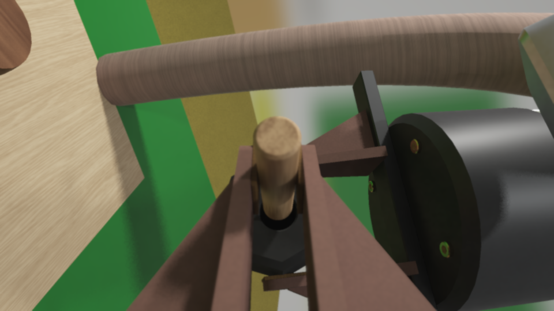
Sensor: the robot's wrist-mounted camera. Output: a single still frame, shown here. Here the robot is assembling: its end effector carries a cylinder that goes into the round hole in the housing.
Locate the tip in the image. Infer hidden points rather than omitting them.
x=277, y=206
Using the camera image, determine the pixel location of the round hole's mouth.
x=277, y=211
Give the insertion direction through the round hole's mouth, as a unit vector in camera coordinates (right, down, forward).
[0.01, 0.39, 0.92]
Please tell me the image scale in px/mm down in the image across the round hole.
3.3
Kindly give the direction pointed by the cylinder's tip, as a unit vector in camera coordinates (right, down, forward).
[0.00, 0.39, 0.92]
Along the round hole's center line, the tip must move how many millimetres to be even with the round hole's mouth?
Hard to tell from nearly end-on: roughly 0 to 6 mm. A look from the side would help.
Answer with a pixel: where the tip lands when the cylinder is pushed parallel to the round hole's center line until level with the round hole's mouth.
x=277, y=207
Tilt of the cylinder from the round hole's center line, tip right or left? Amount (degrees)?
0°
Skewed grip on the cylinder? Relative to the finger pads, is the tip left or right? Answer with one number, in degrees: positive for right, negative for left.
0
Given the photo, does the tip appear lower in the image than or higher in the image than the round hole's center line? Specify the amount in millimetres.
higher, 1.1 mm
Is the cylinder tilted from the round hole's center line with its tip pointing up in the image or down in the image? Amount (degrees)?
0°
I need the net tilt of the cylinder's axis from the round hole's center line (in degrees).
0°
